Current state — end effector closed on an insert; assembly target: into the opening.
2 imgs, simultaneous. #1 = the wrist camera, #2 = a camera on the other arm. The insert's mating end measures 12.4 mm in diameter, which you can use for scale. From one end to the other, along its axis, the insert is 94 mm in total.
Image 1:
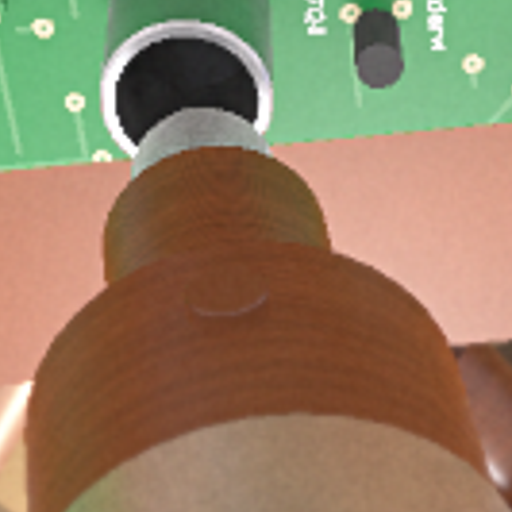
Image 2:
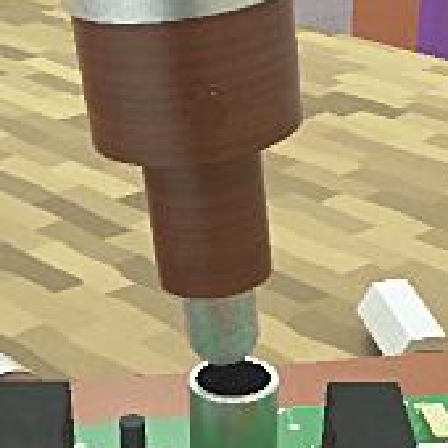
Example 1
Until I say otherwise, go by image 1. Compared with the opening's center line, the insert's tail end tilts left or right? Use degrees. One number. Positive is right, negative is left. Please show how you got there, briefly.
Tip at [199, 155]
30 mm back along its center line: [233, 355]
If it were straight, that would be at [193, 358]
The difference has a component of 40.7 px right
At about 13.07 px/mm, that's 40.7 / 13.07 = 3.1 mm
Its tail end leans asin(3.1 / 30) = 6° that way, so its tip points left
Final answer: 6
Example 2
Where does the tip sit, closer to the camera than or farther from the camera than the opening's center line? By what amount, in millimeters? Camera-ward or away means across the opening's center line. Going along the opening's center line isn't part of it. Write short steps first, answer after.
Image 1: tip at [199, 155], opening at [186, 103]
Image 2: tip at [225, 350], opening at [233, 377]
Let g be the gap along the axis, d the offset away from image 1's camera, and s the offset to the right in image 1
s ≈ 1.3 mm
In image 1 it looks 4.3 mm out along the axis: 0.49 g + 0.87 d - 0.01 s = 4.3
In image 2 it looks 4.5 mm out along the axis: 0.87 g + 0.5 d + 0.01 s = 4.5
Solving: g = 3.4 mm, d = 3.0 mm
Final answer: farther, 3.0 mm
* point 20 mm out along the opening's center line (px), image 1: [180, 227]
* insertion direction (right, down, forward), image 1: [-0.03, -0.68, 0.73]
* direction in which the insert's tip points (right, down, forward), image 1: [-0.13, -0.67, 0.73]
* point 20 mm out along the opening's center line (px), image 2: [233, 268]
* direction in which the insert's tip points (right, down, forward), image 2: [0.12, 0.85, 0.51]
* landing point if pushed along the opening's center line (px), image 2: [225, 368]
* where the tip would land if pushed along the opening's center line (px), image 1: [200, 135]
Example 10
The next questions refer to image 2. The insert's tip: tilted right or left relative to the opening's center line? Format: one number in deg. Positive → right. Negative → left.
6
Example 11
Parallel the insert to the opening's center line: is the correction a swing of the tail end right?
yes
